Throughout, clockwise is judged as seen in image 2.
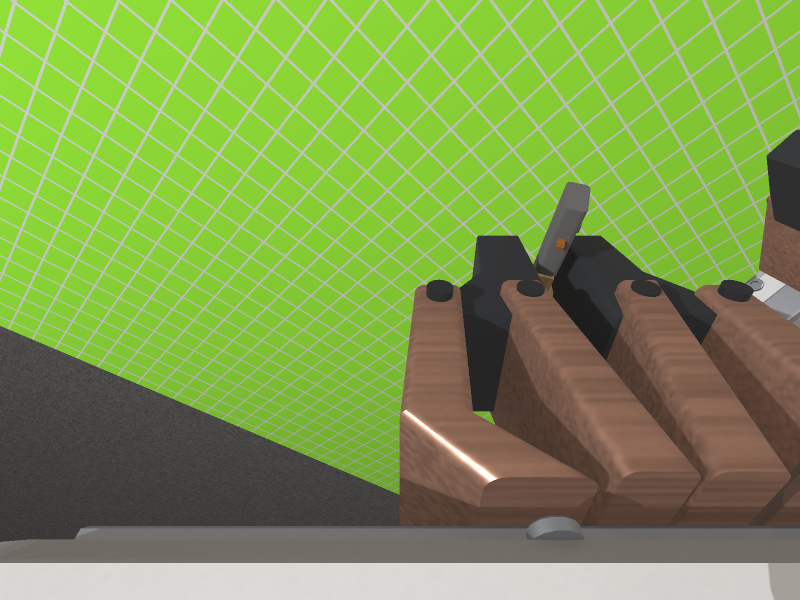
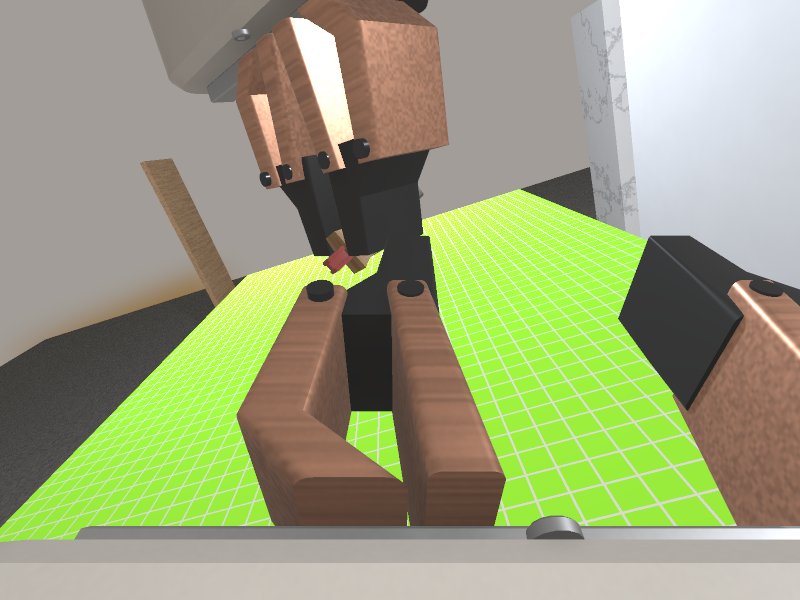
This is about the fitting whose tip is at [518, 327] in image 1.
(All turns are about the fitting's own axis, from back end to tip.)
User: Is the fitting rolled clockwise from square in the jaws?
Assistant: No

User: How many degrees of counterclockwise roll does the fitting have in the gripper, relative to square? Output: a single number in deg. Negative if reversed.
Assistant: +19

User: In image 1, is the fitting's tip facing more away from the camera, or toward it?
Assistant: Away
